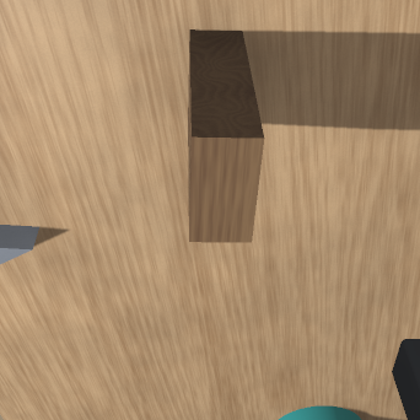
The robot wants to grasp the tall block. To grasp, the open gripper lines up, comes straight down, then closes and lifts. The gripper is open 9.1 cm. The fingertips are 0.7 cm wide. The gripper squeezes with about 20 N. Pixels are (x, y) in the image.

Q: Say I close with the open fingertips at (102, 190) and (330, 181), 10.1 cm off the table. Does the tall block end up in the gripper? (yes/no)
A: yes
